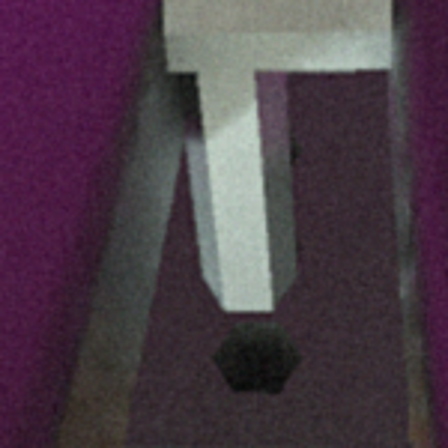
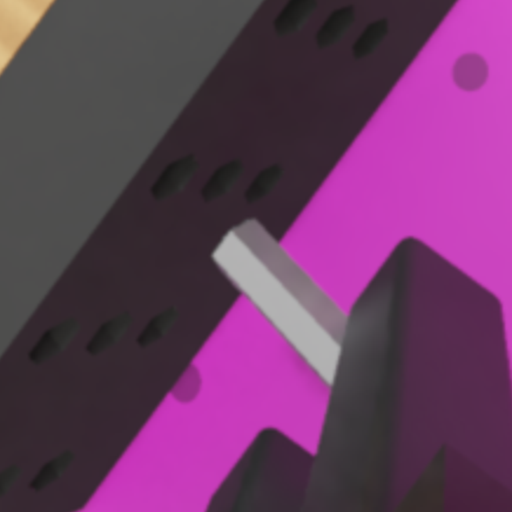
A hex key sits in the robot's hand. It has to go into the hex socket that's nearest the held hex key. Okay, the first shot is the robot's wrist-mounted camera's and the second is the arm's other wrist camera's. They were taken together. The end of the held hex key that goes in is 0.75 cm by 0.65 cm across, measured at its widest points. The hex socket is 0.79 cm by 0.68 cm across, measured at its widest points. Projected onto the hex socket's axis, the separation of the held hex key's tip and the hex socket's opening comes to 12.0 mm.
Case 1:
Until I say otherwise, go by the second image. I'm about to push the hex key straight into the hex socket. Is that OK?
Yes. It's lined up and straight, so guide it straight in.
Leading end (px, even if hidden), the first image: (250, 278)
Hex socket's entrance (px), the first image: (257, 357)
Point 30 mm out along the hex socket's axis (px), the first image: (237, 140)
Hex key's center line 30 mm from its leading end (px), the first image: (226, 29)
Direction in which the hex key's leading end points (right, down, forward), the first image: [0.07, 0.69, 0.72]
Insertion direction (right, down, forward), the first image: [0.07, 0.69, 0.72]
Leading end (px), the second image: (233, 240)
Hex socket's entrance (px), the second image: (175, 177)
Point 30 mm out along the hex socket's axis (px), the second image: (330, 345)
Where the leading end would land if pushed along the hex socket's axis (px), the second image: (175, 177)
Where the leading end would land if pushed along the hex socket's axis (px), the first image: (257, 357)
